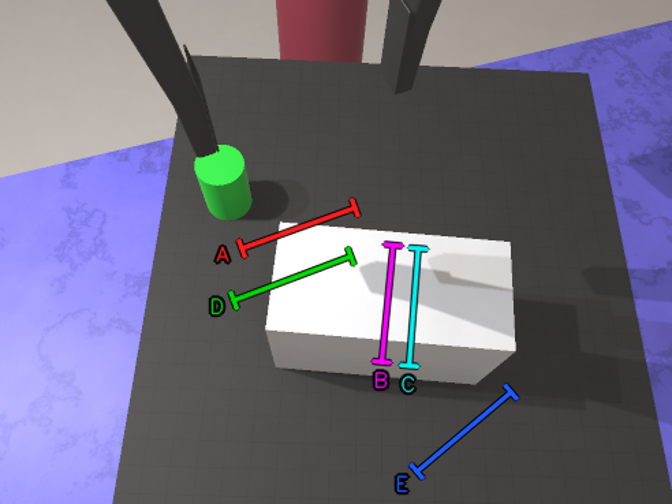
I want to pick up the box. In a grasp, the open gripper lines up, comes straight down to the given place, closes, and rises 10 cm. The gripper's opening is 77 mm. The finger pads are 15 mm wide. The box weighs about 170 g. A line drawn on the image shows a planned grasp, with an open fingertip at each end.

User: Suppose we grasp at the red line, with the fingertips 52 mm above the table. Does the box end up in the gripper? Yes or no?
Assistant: No
